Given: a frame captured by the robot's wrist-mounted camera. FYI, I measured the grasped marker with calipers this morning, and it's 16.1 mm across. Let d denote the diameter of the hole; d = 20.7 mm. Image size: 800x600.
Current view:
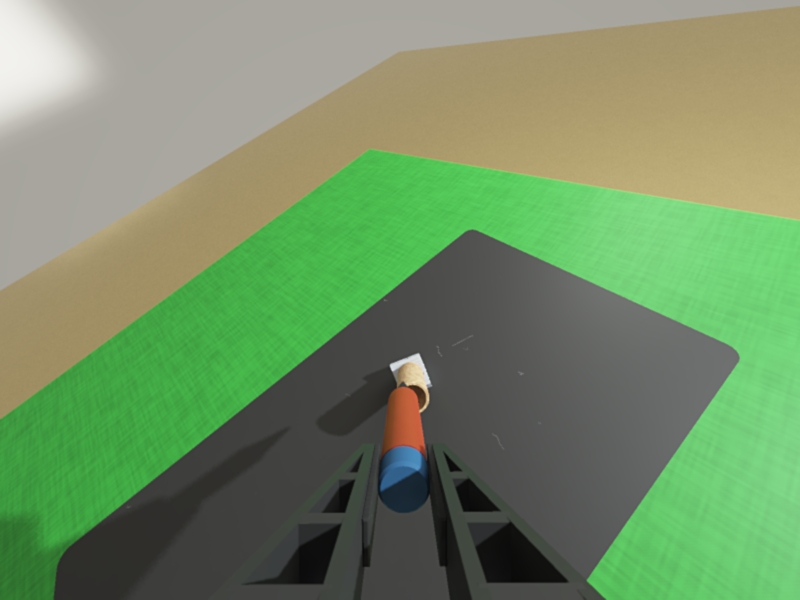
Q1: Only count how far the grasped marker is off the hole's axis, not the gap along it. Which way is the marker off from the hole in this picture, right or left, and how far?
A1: Left, 6.1 mm

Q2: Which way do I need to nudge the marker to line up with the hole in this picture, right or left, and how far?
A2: Right, 6.1 mm

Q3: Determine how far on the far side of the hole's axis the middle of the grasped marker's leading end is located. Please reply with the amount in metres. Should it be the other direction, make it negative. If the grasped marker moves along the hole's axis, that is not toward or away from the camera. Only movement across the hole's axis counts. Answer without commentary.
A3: -0.0195
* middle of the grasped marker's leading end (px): (402, 382)
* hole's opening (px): (412, 398)
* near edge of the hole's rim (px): (411, 384)
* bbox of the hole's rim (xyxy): [398, 384, 426, 412]
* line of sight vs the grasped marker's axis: 17 degrees
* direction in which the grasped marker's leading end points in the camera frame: [0.01, -0.02, 1.00]
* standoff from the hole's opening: 0.0233 m
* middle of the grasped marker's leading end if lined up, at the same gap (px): (414, 410)
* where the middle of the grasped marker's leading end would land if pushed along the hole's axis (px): (402, 373)
